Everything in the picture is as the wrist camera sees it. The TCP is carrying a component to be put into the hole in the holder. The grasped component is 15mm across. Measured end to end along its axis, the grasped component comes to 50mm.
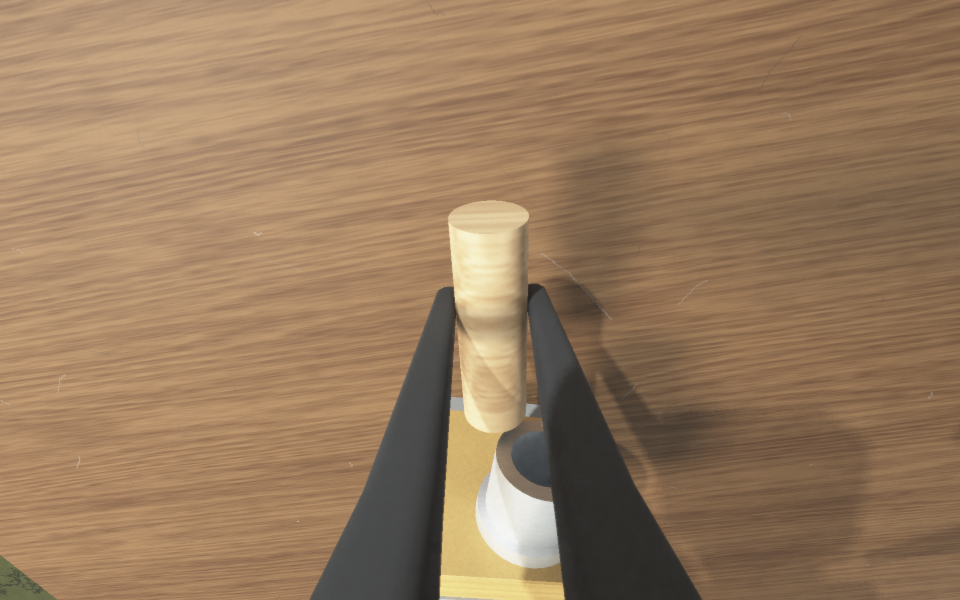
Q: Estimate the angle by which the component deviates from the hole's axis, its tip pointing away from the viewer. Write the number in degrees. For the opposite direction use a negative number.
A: 3
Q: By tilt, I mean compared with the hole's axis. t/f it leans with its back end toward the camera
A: true
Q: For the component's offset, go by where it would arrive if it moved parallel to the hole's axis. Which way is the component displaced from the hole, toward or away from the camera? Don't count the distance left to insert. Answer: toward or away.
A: away
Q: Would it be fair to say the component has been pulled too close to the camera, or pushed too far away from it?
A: pushed
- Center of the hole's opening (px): (544, 457)
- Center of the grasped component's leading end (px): (495, 409)
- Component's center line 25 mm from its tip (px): (492, 325)
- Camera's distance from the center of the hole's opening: 11.8 cm
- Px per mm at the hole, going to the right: 4.5
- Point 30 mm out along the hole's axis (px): (575, 355)
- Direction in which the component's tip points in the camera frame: [0.04, 0.83, 0.55]
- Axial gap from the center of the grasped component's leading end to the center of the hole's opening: 2.4 mm
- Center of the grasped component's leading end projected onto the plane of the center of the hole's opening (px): (493, 416)
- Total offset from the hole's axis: 16.1 mm
